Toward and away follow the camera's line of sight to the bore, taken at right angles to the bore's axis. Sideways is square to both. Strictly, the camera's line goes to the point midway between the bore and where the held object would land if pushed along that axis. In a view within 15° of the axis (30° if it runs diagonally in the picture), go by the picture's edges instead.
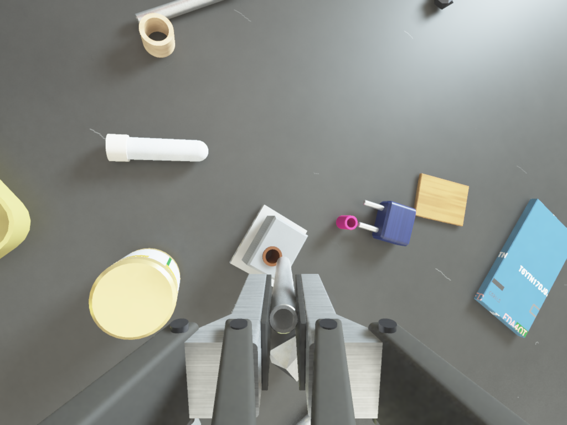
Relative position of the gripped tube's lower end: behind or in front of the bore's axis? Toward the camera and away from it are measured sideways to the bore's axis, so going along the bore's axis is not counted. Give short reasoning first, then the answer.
Tip at x=283, y=263, bore at x=272, y=256
Gap along the axis ≈ 9.1 mm
Pushed straight in, it lands at x=279, y=261
Its miss has a component of 8.7 px away from the viewer
Scale that way ≈ 1.4 px/mm
Offset = 8.7 / 1.4 = 6.2 mm
Answer: Behind
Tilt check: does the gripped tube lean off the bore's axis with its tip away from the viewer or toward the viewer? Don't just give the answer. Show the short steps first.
Tip at x=283, y=263
50 mm back along its center line: x=283, y=277
If it were straight, that would be at x=310, y=277
The difference has a component of 22.2 px toward the viewer
At about 1.84 px/mm, that's 22.2 / 1.84 = 12.1 mm
Its tail end leans asin(12.1 / 50) = 14° that way, so its tip points away from the viewer
Answer: Away
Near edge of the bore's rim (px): x=266, y=253
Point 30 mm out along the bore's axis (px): x=284, y=262
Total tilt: 16°
